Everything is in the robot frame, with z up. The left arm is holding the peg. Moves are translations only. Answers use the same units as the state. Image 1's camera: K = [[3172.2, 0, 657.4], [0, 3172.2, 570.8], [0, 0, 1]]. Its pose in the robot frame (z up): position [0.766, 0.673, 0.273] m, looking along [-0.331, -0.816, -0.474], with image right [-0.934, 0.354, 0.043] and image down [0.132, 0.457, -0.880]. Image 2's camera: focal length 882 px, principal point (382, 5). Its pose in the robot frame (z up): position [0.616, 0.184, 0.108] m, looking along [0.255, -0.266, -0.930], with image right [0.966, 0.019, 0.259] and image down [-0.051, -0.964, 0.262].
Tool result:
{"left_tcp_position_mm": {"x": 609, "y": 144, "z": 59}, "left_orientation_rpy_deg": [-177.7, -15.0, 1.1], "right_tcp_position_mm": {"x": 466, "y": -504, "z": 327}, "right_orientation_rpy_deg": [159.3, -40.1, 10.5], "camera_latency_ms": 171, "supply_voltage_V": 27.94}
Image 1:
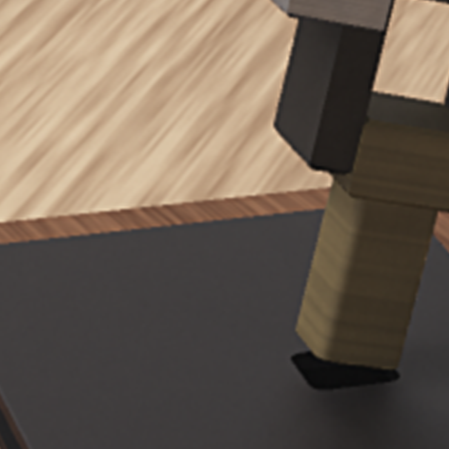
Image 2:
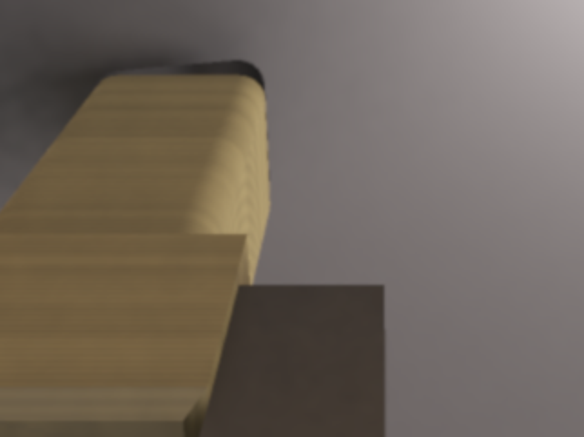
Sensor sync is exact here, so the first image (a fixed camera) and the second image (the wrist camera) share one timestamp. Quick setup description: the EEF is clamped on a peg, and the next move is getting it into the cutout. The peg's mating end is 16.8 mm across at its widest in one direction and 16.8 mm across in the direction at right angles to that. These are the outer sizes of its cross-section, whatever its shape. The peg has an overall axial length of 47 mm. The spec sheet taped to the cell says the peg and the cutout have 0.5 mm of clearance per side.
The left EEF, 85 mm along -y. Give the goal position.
{"x": 609, "y": 59, "z": 59}
